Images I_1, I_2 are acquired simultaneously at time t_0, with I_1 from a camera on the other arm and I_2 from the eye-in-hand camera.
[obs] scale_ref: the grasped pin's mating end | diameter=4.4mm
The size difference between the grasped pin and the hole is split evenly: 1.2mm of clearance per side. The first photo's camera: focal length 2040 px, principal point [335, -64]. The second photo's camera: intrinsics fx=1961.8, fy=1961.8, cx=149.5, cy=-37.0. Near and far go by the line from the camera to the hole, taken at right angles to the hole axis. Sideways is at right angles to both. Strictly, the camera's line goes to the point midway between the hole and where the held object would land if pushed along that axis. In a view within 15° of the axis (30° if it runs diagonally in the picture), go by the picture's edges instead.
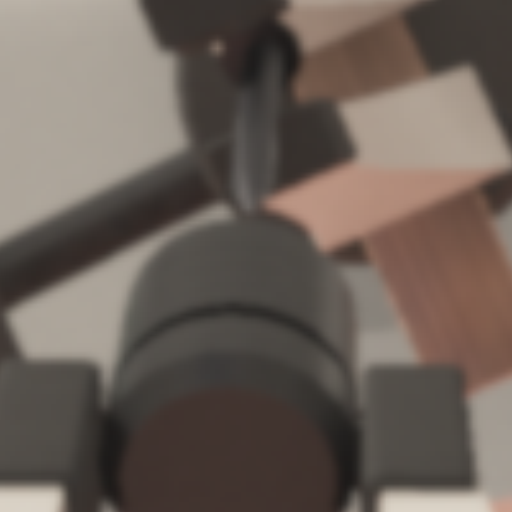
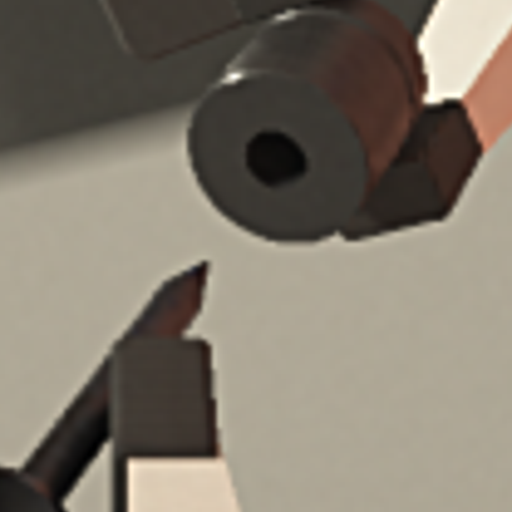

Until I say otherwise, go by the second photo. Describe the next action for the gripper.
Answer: It's lined up and straight, so slide it straight in.
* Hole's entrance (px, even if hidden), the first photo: [240, 320]
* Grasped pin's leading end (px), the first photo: [250, 214]
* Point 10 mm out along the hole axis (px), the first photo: [245, 265]
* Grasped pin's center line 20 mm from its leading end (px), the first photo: [256, 128]
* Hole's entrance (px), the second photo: [275, 160]
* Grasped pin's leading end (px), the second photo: [206, 263]
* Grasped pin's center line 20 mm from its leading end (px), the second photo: [120, 379]
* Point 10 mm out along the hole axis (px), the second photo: [242, 205]
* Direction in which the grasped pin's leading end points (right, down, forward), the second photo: [0.39, -0.36, 0.85]
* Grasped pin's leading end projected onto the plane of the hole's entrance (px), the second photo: [283, 158]
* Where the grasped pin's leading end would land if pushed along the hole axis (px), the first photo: [241, 330]
